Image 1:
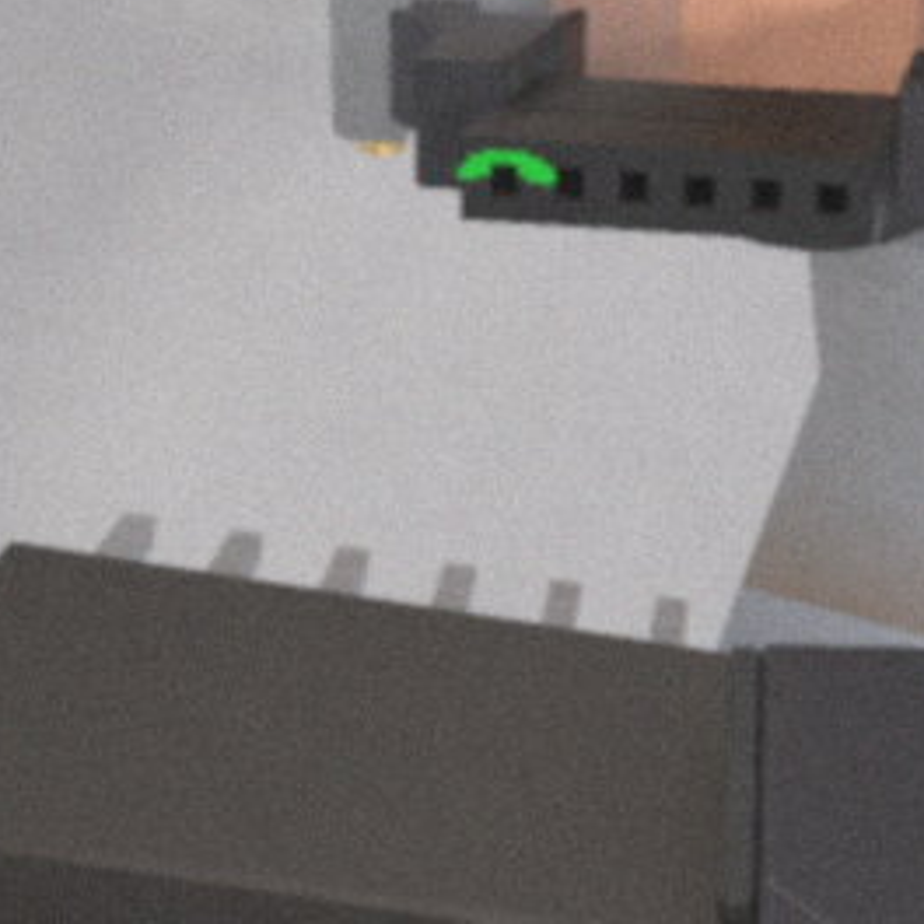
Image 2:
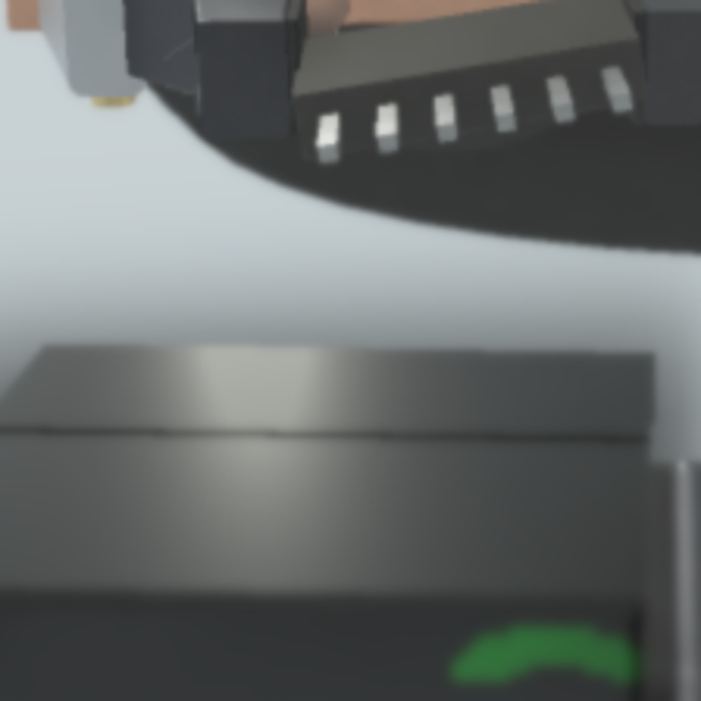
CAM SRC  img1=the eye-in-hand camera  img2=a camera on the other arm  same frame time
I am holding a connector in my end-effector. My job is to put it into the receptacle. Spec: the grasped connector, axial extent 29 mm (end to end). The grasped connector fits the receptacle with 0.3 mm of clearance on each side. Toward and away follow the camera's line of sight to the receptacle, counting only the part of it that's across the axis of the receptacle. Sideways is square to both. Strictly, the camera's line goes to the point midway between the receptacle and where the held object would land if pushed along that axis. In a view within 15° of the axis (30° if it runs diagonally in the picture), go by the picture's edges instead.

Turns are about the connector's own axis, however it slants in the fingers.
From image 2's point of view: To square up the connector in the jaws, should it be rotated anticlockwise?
No
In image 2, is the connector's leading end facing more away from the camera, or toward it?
Toward
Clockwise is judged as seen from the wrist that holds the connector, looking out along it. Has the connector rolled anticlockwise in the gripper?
No
